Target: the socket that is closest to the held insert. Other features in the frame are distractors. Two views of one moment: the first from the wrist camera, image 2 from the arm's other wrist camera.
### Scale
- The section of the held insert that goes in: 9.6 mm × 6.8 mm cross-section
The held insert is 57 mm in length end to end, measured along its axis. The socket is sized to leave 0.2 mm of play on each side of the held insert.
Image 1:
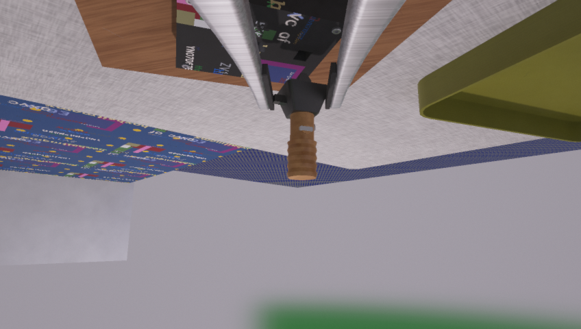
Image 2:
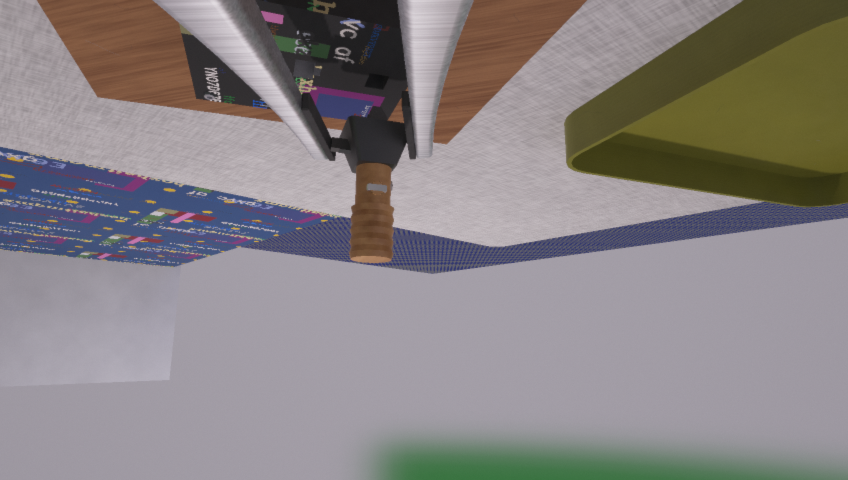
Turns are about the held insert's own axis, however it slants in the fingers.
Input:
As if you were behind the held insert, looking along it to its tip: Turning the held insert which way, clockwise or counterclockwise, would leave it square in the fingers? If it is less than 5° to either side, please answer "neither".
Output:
Counterclockwise
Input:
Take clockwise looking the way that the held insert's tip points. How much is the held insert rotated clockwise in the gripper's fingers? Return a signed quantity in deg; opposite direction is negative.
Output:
20
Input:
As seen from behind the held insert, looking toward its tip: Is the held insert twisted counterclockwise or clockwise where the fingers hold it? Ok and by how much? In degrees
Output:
Clockwise, 20°
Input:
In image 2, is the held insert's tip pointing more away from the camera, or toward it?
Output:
Away
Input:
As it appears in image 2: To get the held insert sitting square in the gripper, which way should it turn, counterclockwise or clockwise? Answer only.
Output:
Counterclockwise
